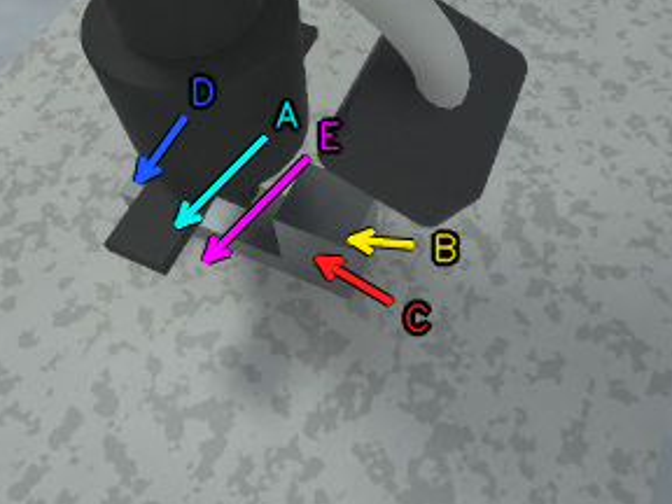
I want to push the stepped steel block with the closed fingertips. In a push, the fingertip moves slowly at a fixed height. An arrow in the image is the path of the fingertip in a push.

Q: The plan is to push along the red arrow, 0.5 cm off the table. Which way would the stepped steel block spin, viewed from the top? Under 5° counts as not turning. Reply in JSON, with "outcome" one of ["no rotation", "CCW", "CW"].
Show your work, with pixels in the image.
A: The push goes from (389, 301) to (319, 259).
In the image, it goes mostly left.
The center of mass is at (276, 221). Projected to the push's height, it's at (279, 234).
The push's line passes through the center of mass.
Pushing left, through the center of mass, slides it with almost no turn.
Answer: {"outcome": "no rotation"}
